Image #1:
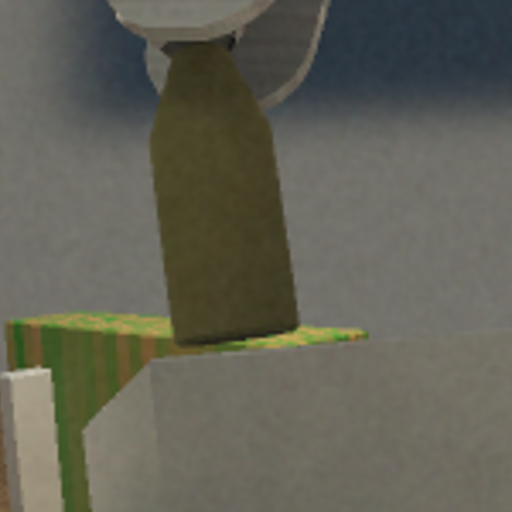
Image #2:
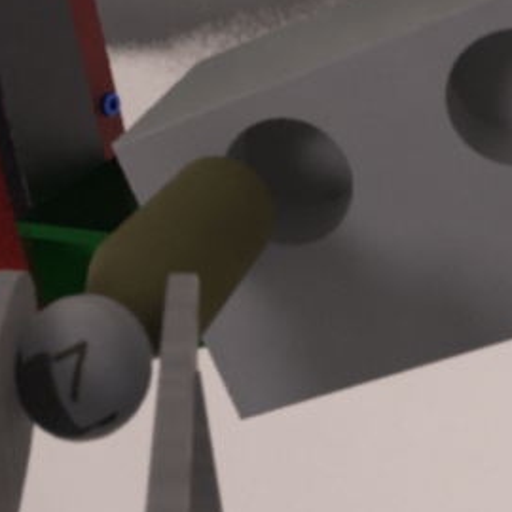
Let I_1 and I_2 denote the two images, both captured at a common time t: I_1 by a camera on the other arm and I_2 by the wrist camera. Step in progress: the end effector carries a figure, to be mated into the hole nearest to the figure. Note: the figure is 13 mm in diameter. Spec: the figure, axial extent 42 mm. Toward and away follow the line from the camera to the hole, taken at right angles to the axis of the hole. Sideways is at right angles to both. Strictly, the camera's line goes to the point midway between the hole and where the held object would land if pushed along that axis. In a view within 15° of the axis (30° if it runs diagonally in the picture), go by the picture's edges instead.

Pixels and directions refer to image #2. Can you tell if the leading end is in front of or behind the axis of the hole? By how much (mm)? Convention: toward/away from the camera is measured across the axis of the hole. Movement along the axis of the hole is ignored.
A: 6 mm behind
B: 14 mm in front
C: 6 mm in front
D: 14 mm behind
A
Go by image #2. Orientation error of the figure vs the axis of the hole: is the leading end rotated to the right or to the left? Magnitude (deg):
right, 5°
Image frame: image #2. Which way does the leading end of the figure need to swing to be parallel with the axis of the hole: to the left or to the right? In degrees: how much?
left, 5°
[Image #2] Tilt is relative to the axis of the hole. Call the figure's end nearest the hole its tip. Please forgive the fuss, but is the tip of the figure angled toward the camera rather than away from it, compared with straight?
Yes
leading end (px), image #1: (237, 338)
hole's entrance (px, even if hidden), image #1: (227, 373)
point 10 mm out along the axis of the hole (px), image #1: (216, 284)
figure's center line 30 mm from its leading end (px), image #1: (200, 61)
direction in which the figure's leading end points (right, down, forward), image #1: [0.14, 0.99, -0.04]
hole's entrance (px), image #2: (286, 182)
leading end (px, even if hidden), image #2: (222, 209)
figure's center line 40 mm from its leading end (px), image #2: (61, 392)
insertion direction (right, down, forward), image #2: [0.24, -0.18, 0.95]
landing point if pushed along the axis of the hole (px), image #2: (228, 200)
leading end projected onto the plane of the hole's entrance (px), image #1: (240, 364)
